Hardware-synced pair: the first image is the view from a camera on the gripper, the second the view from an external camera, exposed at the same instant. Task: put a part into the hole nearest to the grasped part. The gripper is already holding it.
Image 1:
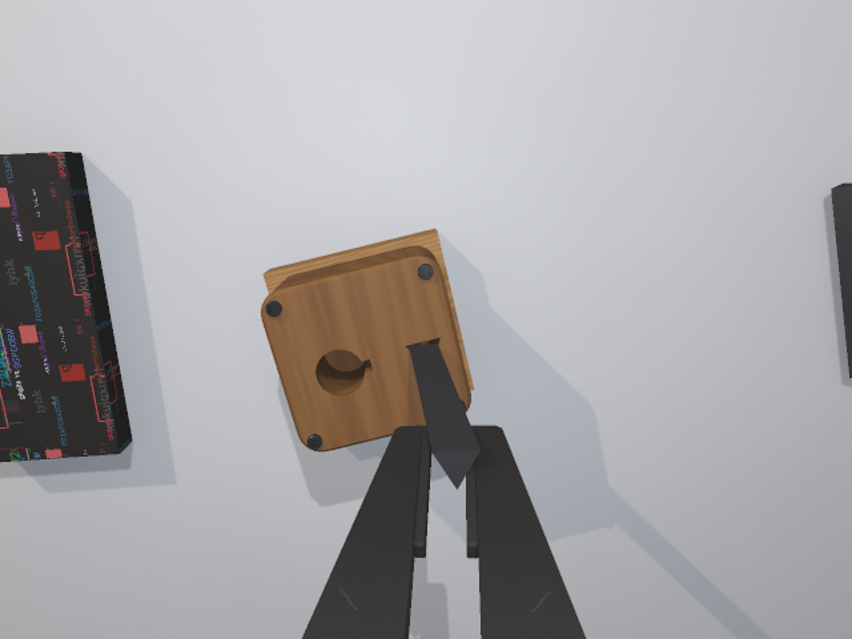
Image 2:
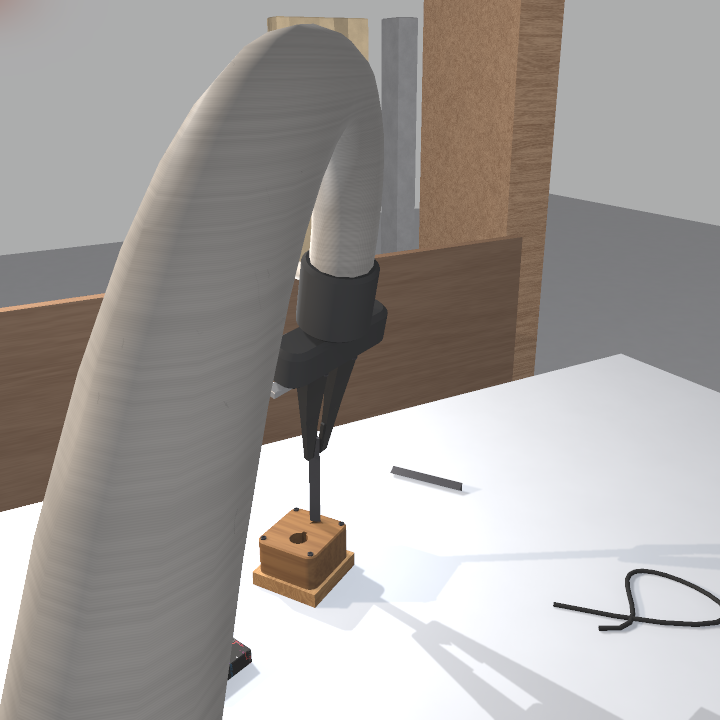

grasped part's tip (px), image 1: (423, 352)
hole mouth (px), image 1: (425, 352)
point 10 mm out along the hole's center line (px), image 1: (427, 360)
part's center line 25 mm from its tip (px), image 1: (430, 375)
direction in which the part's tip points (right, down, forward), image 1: [-0.09, -0.22, 0.97]
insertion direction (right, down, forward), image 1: [-0.05, -0.23, 0.97]
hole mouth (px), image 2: (316, 521)
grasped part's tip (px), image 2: (315, 519)
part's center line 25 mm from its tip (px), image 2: (315, 495)
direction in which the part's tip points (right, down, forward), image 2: [-0.01, 0.94, 0.34]
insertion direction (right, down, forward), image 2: [0.01, 0.93, 0.37]
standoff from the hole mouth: 2 mm
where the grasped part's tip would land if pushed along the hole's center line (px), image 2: (315, 521)
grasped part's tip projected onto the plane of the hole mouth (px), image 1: (423, 350)
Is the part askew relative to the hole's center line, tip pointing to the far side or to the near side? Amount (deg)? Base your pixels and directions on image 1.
0.0 deg
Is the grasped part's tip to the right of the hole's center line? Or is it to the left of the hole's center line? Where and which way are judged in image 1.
left
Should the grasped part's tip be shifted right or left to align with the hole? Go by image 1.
right
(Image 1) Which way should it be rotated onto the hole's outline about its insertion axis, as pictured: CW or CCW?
CCW
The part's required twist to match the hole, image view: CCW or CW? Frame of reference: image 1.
CCW
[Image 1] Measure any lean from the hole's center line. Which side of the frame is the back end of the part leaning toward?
Right
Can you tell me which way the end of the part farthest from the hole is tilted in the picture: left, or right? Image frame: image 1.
Right
